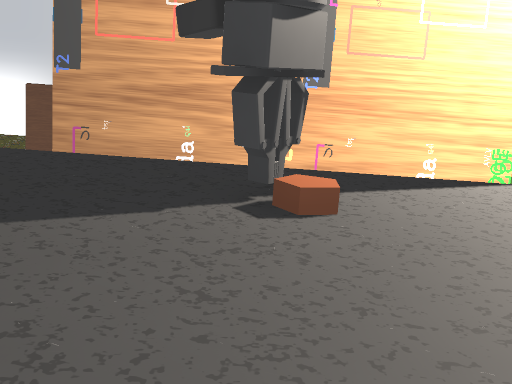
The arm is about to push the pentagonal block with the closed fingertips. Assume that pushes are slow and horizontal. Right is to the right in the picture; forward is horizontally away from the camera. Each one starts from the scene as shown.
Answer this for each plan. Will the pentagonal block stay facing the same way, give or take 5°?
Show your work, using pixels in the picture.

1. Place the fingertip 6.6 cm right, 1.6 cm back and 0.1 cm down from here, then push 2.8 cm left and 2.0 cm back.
Center of mass: (308, 194)
Path: (356, 192) to (320, 195)
Looking along the push, its line passes 1.5 cm left of the center of mass.
Pushing on the left turns it clockwise.
Answer: No.

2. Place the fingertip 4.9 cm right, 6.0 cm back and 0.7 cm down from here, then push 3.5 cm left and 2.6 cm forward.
Center of mass: (308, 194)
Path: (340, 214) to (285, 201)
Looking along the push, its line passes 1.9 cm left of the center of mass.
Pushing on the left turns it clockwise.
Answer: No.

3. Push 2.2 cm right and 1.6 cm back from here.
Center of mass: (308, 194)
Path: (265, 180) to (295, 187)
The line of the push goes through the center of mass.
That leaves almost no lever to turn it.
Answer: Yes.
